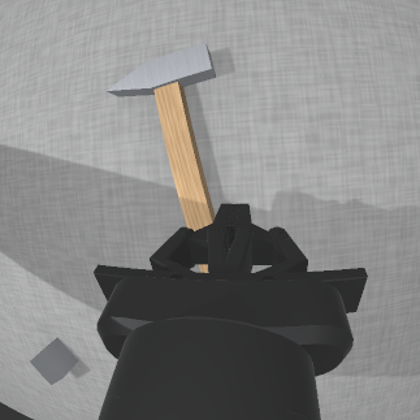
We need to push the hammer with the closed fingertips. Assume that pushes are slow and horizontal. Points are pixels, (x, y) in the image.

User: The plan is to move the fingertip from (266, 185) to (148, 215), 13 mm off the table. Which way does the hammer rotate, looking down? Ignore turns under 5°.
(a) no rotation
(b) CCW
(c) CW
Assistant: c
